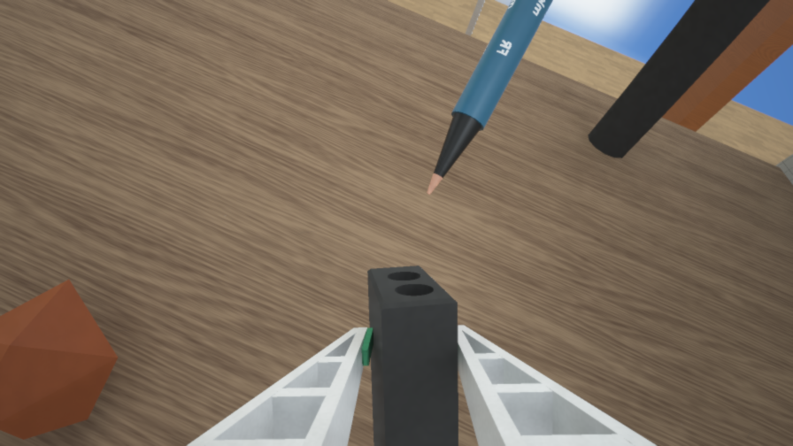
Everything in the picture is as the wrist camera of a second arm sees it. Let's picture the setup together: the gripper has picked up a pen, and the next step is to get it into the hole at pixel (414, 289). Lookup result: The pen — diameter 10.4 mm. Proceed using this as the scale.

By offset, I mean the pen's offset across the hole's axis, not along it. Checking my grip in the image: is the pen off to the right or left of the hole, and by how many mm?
Right, 4.5 mm

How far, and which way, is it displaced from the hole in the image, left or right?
4.5 mm right

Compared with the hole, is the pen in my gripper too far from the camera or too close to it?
It's too far from the camera.

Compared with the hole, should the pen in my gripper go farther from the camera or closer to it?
It should go closer to the camera.

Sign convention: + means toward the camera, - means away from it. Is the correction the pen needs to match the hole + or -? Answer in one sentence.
The correction is +.

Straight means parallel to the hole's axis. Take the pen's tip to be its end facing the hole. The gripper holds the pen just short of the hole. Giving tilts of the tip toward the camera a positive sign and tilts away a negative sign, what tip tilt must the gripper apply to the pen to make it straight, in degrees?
-6°

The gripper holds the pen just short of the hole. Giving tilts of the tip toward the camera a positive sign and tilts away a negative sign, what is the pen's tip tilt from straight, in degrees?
+6°

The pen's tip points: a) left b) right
a

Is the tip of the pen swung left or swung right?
It's swung left.
